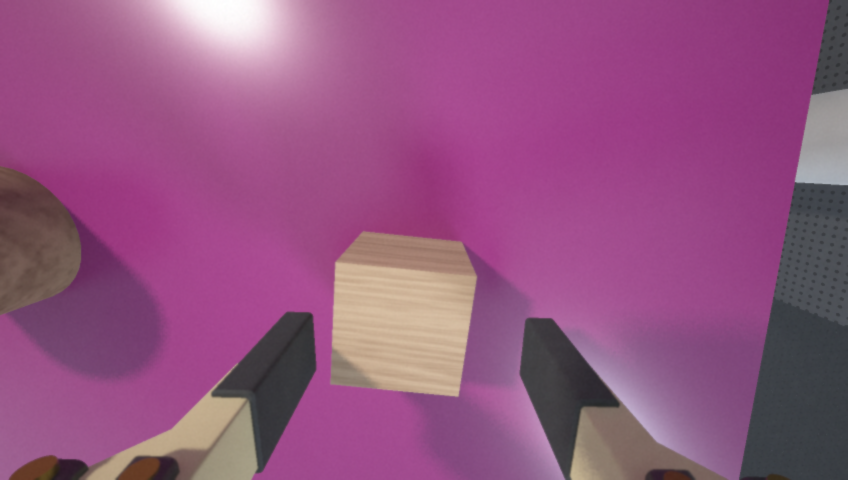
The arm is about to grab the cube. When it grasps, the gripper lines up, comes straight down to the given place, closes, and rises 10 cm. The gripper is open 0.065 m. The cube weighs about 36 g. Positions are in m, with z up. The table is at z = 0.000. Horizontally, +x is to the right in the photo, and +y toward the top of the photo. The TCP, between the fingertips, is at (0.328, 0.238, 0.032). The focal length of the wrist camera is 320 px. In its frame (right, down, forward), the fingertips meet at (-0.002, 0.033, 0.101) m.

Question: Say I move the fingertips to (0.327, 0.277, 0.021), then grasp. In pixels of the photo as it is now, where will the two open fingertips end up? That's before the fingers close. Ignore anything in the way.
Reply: (317, 214) and (519, 219)

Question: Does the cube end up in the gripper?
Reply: No
